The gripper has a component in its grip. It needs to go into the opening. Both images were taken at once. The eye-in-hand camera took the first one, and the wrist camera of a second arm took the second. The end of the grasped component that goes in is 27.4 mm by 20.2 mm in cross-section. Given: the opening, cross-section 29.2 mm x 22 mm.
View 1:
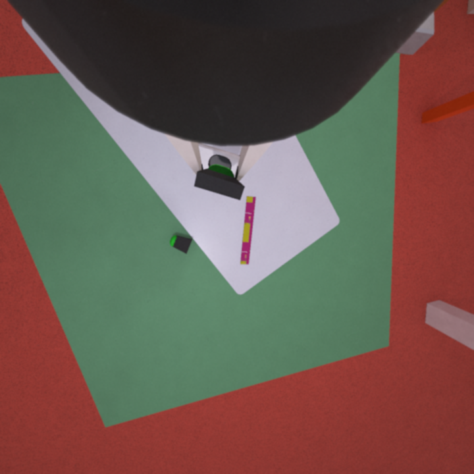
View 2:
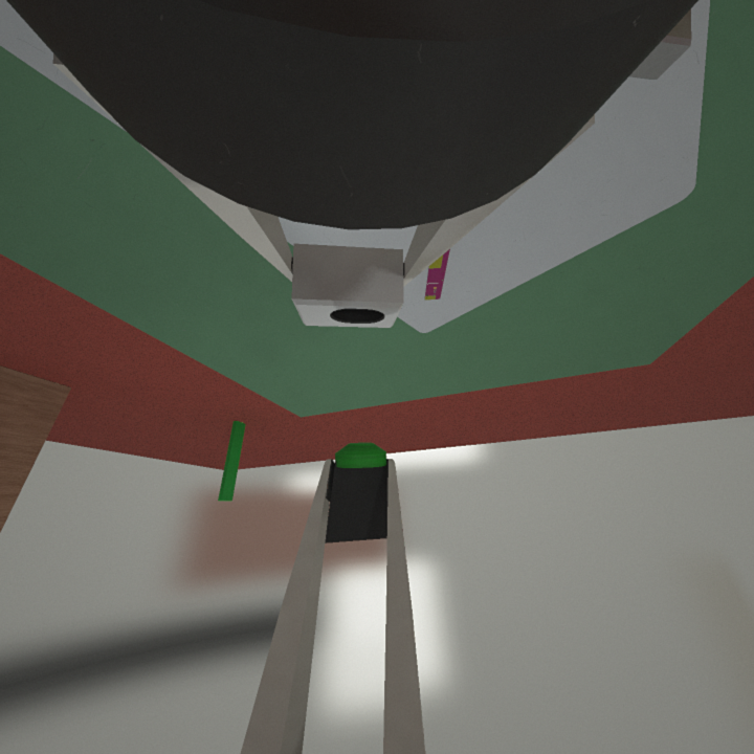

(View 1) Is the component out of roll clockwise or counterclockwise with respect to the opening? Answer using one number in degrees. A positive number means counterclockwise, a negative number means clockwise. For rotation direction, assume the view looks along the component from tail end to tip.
-2.3

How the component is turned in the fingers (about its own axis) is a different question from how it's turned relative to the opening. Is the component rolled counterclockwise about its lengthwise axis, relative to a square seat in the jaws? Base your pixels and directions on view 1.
No

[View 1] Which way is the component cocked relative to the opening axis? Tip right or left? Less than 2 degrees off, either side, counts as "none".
none

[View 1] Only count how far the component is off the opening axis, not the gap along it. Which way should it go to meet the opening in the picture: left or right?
Left

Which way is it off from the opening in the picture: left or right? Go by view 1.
Right
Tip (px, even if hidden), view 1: (220, 175)
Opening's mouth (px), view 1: (219, 165)
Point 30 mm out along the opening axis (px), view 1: (219, 168)
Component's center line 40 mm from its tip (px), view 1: (219, 184)
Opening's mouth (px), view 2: (357, 316)
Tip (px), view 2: (360, 443)
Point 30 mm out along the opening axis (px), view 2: (357, 368)
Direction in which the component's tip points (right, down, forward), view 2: [-0.02, -0.99, 0.15]
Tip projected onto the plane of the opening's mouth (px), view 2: (361, 316)
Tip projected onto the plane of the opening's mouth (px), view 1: (221, 165)
